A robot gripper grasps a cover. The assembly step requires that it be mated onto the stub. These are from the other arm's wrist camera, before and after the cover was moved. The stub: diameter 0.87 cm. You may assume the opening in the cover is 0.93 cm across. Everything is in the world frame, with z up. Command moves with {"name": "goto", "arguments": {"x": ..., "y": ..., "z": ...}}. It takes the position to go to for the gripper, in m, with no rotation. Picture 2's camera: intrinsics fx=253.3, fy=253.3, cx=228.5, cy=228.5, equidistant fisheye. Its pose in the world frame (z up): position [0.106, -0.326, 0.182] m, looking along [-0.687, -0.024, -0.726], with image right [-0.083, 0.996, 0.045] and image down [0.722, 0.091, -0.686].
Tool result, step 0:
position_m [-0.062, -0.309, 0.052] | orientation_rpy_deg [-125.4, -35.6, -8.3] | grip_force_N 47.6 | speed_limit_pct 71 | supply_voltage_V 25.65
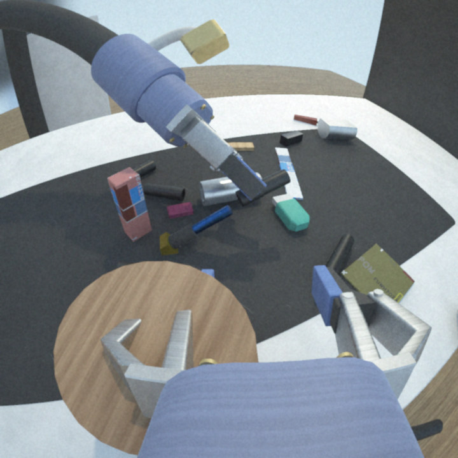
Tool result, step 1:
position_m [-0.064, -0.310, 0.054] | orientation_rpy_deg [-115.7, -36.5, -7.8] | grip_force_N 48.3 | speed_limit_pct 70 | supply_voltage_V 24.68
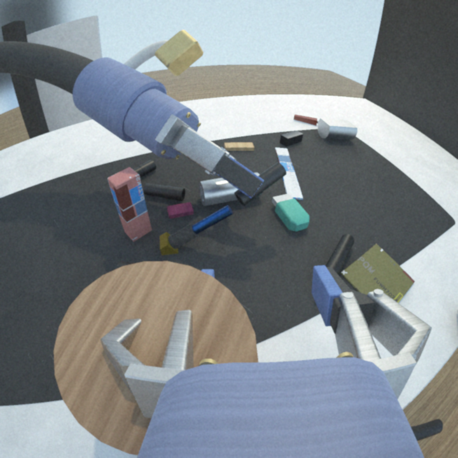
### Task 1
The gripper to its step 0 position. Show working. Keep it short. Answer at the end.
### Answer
Now at [-0.064, -0.310, 0.054]
Move by [0.002, 0.001, -0.002]
x: -0.064 + 0.002 = -0.062
y: -0.310 + 0.001 = -0.309
z: 0.054 - 0.002 = 0.052
Answer: {"name": "goto", "arguments": {"x": -0.062, "y": -0.309, "z": 0.052}}
